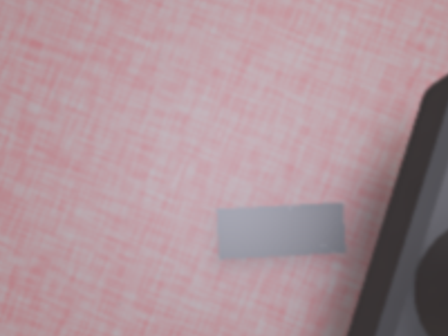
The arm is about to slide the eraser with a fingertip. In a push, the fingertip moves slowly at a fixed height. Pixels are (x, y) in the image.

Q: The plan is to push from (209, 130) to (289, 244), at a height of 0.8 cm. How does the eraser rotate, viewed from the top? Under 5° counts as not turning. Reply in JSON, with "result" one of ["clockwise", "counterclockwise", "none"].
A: {"result": "counterclockwise"}
